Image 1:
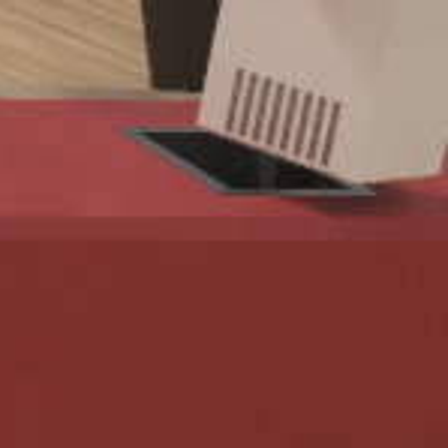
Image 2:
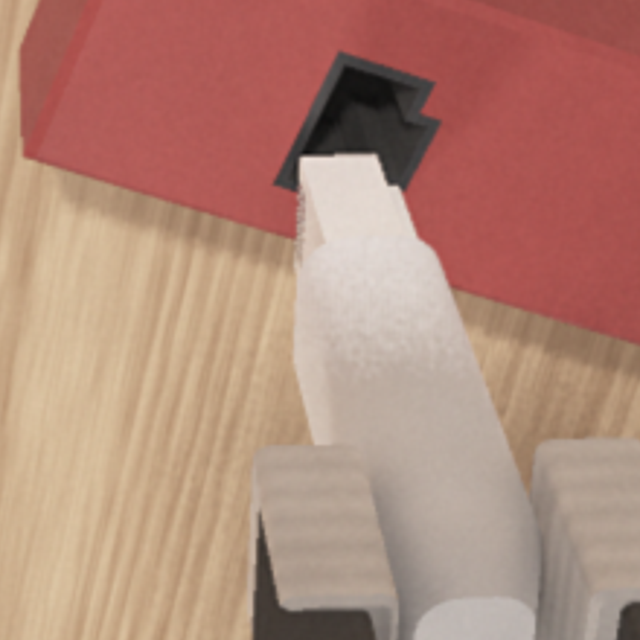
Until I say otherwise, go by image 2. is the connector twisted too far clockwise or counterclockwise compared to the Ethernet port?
counterclockwise

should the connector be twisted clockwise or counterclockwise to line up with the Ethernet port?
clockwise

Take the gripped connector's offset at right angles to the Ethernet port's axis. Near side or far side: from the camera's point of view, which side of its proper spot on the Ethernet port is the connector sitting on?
Far side

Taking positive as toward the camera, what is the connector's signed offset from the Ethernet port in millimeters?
-5.6 mm

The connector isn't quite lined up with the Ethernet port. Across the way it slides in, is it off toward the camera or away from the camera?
away

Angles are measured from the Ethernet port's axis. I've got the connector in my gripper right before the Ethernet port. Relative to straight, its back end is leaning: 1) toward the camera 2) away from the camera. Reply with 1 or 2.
2

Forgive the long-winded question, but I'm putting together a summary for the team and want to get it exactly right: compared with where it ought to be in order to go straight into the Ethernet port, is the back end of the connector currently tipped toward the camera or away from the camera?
Away

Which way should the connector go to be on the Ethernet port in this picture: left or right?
right

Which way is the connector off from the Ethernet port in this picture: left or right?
left
